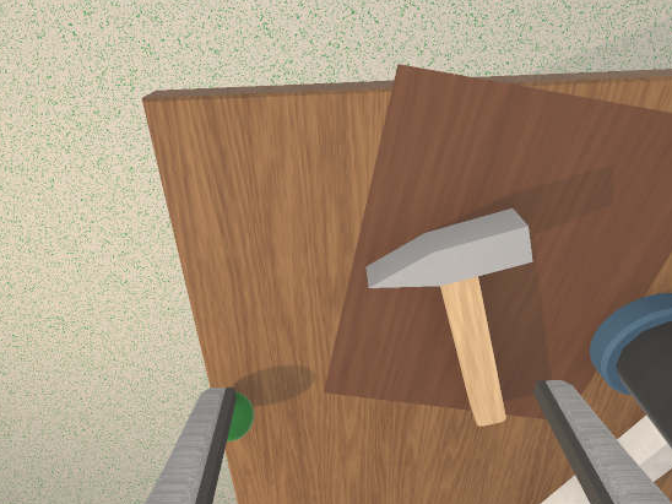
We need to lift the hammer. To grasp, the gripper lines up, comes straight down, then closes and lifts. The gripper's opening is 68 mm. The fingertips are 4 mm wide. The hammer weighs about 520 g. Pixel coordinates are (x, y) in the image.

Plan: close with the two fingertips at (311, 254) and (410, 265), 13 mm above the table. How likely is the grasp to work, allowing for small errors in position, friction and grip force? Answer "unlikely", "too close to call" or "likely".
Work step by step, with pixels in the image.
Way in: a finger hits the hammer at (414, 274).
Answer: unlikely
